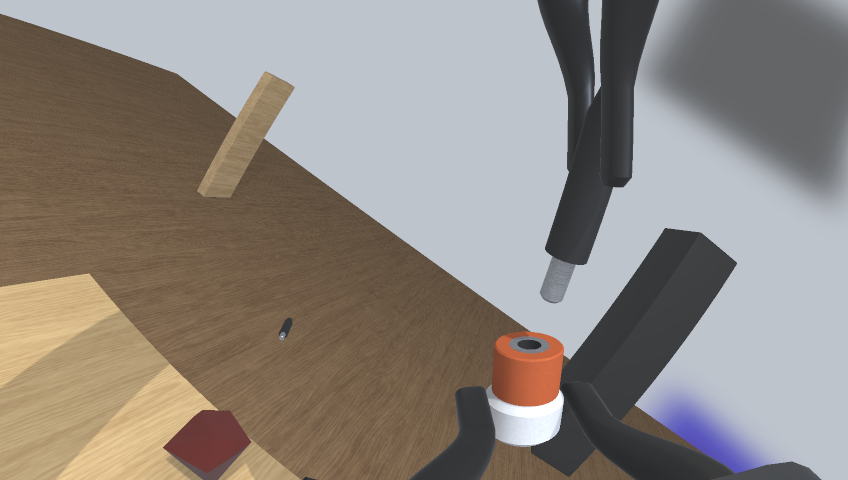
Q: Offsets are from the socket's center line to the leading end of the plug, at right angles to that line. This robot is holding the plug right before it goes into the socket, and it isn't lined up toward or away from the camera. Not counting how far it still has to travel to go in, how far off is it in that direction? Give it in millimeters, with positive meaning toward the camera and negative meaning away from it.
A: +0.9 mm
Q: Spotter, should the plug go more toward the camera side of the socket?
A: No
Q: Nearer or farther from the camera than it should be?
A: nearer
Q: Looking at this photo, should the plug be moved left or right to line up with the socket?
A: It should be moved left.
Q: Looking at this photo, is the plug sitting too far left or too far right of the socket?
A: It's sitting too far right.
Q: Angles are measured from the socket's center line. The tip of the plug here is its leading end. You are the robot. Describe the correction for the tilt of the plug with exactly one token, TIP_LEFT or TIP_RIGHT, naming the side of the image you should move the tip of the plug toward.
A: TIP_RIGHT
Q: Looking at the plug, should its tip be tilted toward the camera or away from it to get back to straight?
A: toward
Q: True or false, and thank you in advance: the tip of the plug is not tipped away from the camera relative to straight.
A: False
